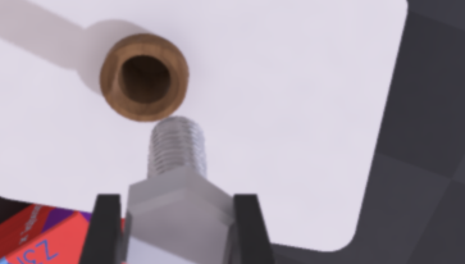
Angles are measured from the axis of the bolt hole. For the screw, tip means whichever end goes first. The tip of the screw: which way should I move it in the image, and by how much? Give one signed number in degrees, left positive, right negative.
-5°
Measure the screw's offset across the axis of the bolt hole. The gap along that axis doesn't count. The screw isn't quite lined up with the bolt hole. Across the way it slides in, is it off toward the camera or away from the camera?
away
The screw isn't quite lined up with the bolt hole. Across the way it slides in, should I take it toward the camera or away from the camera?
toward
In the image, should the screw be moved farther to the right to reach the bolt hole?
No
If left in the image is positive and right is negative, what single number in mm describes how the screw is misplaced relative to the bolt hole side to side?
-9.9 mm
